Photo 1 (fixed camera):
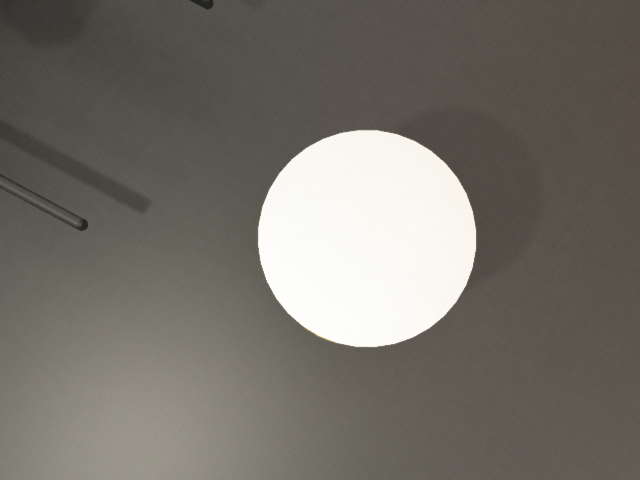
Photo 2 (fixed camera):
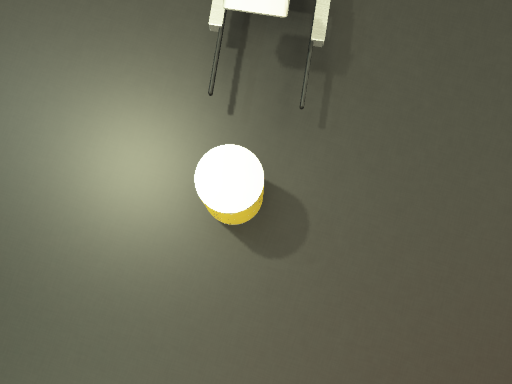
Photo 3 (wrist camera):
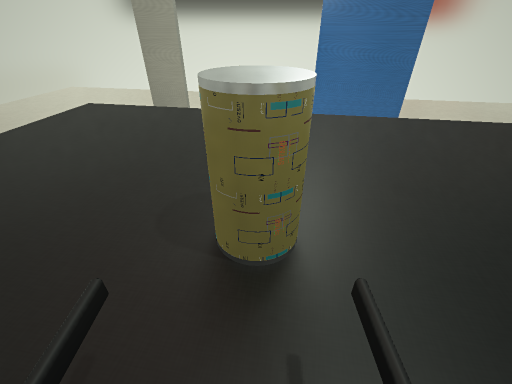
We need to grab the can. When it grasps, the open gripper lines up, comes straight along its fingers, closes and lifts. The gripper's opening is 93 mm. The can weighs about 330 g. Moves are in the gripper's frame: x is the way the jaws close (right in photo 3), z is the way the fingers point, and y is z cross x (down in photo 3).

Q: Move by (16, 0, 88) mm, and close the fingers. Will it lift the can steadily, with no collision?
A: Yes.

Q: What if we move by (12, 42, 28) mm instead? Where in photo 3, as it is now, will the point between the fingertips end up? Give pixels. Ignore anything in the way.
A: (259, 291)

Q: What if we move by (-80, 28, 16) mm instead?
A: (74, 293)

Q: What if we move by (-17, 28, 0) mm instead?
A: (195, 325)

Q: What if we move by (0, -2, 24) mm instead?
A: (233, 237)

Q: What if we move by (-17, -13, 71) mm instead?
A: (210, 166)

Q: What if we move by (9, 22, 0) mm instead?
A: (253, 317)

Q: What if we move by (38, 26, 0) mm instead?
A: (319, 322)
